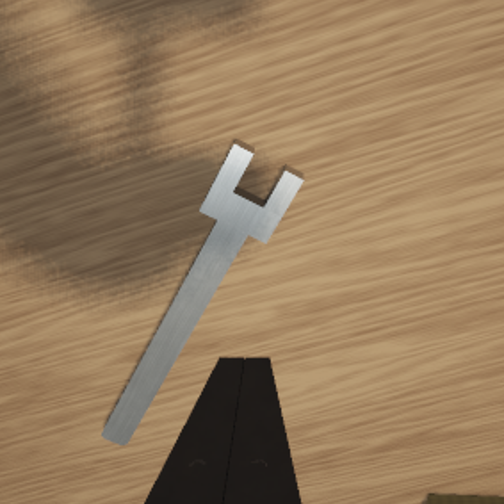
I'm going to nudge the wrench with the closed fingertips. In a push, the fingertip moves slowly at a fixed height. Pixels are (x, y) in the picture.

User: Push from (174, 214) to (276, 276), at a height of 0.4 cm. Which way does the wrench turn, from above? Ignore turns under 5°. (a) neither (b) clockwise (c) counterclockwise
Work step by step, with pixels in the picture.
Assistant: In the picture, it goes mostly right.
The center of mass is at (190, 301).
The push's line passes above the center of mass.
Pushing right, above the center of mass, turns it clockwise.
Answer: b
